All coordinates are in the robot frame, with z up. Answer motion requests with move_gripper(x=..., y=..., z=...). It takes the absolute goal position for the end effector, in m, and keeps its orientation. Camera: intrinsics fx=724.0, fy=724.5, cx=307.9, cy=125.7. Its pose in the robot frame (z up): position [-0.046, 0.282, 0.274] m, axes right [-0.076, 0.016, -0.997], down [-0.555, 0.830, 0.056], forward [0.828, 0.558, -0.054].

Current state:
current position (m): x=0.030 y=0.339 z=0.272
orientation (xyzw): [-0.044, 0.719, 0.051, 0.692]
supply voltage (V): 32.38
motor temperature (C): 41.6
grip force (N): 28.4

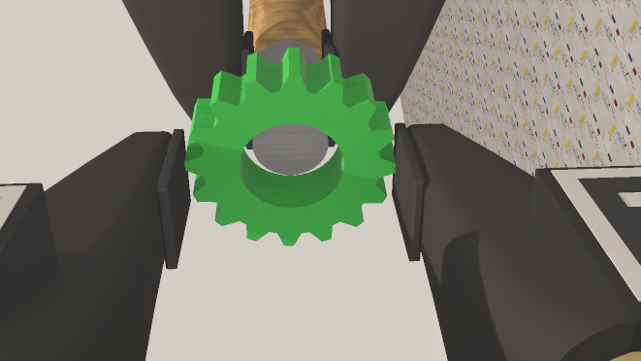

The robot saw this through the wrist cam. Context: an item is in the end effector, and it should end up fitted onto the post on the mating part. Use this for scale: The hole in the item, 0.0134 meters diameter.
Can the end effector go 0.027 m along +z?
move_gripper(x=0.030, y=0.339, z=0.299)
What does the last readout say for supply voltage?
32.38 V
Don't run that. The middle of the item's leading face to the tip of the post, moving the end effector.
move_gripper(x=0.030, y=0.341, z=0.272)
